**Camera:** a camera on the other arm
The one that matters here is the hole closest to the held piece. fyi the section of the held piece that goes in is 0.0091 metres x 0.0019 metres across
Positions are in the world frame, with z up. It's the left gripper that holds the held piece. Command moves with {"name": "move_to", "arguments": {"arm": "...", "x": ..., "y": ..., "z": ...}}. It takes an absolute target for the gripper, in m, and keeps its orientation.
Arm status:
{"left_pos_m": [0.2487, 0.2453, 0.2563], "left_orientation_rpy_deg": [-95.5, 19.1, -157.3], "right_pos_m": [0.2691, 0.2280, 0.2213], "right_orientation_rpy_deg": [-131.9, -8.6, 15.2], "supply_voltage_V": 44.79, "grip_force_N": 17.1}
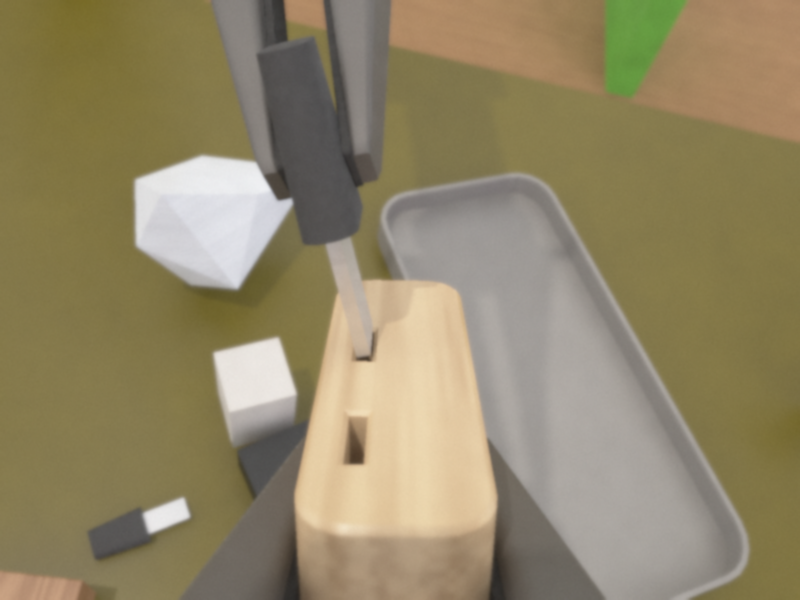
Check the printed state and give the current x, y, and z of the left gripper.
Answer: [0.2487, 0.2453, 0.2563]
